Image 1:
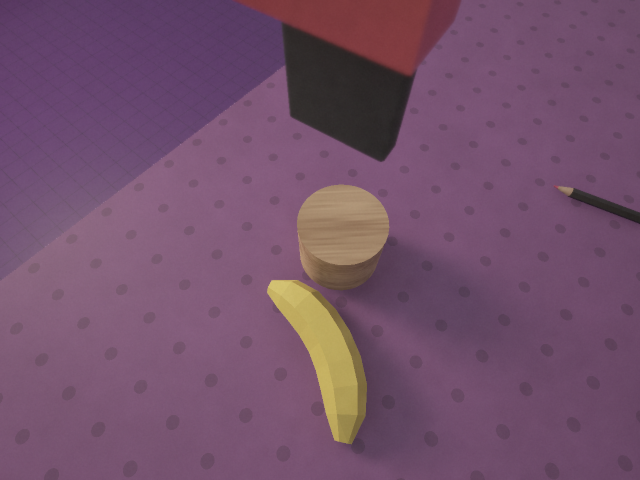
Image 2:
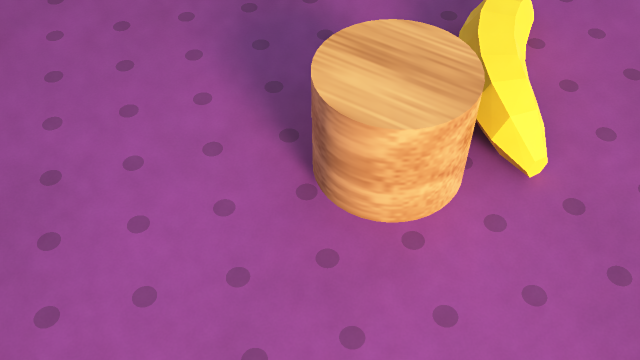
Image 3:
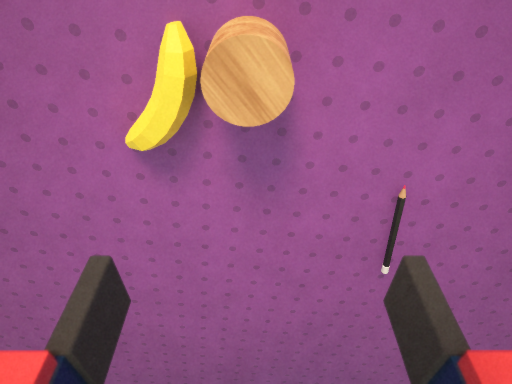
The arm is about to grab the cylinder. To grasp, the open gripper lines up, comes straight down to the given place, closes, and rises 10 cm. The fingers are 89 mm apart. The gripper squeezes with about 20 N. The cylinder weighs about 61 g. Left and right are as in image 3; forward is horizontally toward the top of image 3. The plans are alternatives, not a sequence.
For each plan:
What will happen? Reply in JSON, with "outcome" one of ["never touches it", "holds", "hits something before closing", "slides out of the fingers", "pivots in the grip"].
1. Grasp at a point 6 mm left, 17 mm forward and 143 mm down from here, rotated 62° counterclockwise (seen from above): {"outcome": "holds"}
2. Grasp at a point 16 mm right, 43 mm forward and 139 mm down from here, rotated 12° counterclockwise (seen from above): {"outcome": "hits something before closing"}
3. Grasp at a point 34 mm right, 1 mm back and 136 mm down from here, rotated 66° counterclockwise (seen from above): {"outcome": "never touches it"}
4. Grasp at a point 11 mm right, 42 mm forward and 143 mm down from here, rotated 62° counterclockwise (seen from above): {"outcome": "hits something before closing"}
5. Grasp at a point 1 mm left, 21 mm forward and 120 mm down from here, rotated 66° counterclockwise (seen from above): {"outcome": "never touches it"}
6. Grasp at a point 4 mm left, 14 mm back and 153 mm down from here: {"outcome": "hits something before closing"}
